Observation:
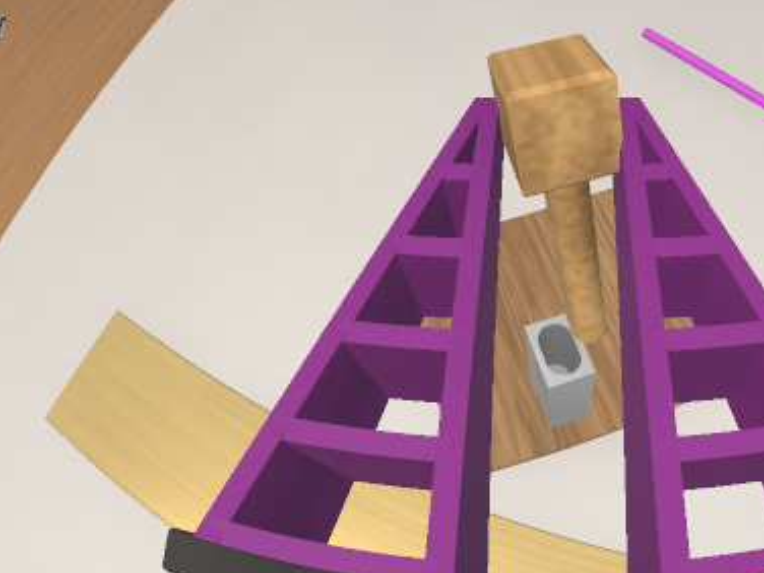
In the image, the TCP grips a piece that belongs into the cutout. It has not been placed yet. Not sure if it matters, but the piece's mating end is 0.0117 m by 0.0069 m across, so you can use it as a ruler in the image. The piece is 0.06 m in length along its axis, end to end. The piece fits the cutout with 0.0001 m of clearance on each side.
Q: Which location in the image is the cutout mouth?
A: (559, 349)
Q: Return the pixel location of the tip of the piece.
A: (586, 321)
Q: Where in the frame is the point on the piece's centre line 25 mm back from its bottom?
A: (572, 232)
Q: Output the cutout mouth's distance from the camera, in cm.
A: 13.5 cm
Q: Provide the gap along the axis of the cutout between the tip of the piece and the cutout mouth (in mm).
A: 4.4 mm
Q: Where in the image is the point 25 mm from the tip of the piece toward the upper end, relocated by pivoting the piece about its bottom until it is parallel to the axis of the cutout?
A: (591, 267)
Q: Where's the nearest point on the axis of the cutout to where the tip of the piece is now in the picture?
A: (559, 342)
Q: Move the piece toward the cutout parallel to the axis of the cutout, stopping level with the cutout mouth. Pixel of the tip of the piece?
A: (585, 329)
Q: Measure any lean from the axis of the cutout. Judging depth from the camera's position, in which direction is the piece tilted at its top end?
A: Away from the camera's position
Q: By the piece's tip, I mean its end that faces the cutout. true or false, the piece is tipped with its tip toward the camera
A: true
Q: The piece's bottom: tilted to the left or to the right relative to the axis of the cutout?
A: Right
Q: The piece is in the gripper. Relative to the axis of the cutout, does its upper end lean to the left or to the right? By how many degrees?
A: Left, 8°
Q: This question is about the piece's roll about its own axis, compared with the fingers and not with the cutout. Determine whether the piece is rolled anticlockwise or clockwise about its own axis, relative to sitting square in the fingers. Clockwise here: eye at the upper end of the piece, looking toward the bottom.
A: Anticlockwise
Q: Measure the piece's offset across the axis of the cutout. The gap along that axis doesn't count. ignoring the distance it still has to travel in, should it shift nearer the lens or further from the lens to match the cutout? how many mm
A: nearer the lens, 4.9 mm
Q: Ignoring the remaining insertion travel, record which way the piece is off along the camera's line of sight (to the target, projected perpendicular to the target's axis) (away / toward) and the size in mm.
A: Away, 4.9 mm
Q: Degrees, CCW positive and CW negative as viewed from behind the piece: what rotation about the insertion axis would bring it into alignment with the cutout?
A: 4°
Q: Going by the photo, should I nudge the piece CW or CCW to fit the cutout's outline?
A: Nudge it 4° CCW.
